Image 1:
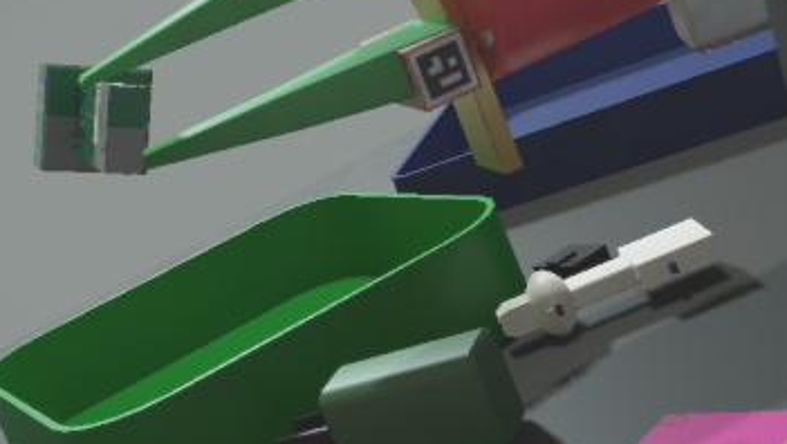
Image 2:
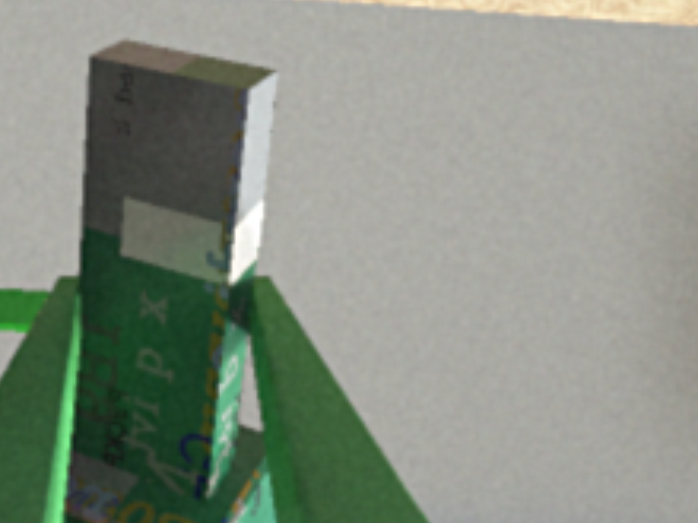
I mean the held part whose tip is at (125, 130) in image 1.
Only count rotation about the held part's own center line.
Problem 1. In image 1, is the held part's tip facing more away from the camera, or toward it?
toward

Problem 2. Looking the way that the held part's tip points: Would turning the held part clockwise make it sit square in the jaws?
yes

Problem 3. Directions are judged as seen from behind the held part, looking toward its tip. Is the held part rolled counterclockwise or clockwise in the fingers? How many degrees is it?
counterclockwise, 27°
